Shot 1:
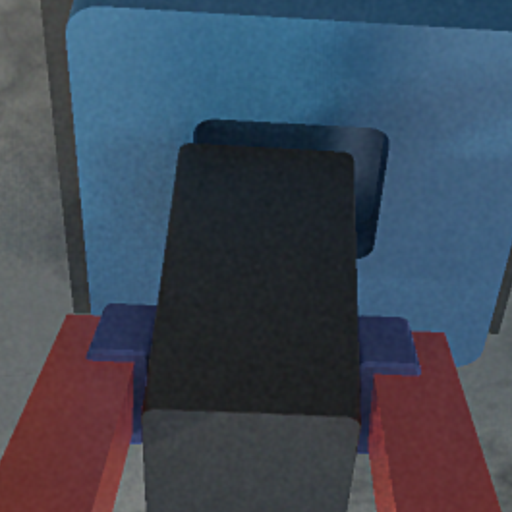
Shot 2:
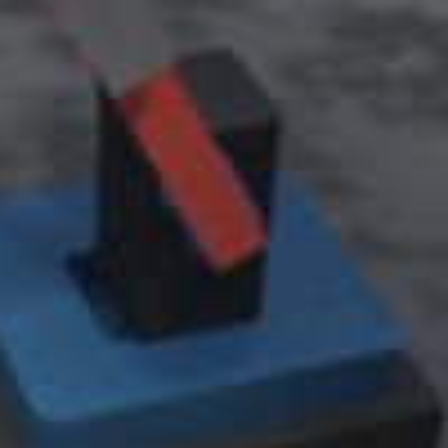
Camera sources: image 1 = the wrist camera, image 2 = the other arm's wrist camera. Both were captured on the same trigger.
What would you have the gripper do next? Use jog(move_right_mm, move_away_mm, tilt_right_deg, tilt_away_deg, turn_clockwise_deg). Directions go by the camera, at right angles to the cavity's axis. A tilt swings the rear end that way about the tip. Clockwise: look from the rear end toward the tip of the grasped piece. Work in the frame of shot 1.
jog(3.7, -3.5, 0, 0, 0)
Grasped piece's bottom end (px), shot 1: (263, 208)
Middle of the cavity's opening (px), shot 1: (287, 193)
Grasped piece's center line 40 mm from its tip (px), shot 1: (251, 424)
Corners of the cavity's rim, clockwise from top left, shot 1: (193, 117), (392, 129), (372, 260), (193, 251)
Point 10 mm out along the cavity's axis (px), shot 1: (285, 240)
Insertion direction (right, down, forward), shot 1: [0.00, -0.66, 0.75]
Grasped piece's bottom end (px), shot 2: (176, 292)
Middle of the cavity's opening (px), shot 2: (153, 285)
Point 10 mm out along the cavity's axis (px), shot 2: (156, 246)
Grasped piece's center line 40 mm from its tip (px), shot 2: (188, 125)
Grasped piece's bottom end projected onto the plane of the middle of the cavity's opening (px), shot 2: (176, 293)
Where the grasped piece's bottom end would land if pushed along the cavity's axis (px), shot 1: (263, 207)
